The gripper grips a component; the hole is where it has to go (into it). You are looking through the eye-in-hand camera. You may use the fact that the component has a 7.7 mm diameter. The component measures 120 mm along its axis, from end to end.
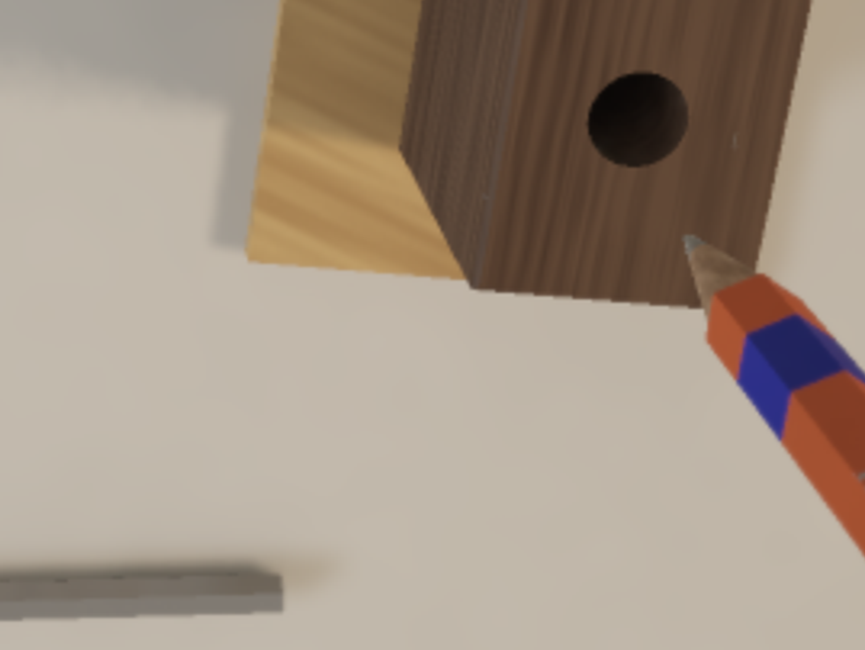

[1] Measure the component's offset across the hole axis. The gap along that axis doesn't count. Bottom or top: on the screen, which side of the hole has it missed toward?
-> top
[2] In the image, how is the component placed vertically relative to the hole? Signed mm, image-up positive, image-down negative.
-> +0.9 mm
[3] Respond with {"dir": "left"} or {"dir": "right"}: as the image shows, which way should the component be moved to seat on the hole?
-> {"dir": "right"}
